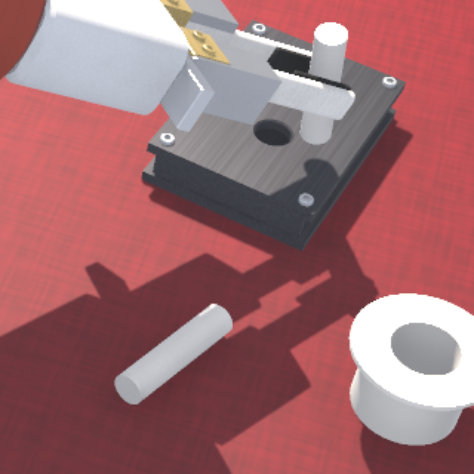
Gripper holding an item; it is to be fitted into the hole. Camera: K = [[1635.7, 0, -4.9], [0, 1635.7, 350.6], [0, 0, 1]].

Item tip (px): [315, 133]
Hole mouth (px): [273, 132]
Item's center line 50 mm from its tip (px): [330, 37]
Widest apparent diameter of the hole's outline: 38 px
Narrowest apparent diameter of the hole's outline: 24 px
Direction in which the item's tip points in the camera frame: [0.05, 0.59, 0.80]
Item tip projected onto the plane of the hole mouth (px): [309, 155]
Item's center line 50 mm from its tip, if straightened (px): [346, 29]
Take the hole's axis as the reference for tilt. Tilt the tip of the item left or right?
Left
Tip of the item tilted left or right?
Right
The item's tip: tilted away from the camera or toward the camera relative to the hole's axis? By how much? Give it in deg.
Away, 8 degrees
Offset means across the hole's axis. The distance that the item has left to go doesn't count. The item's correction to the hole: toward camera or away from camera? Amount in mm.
Away from camera, 8.3 mm.
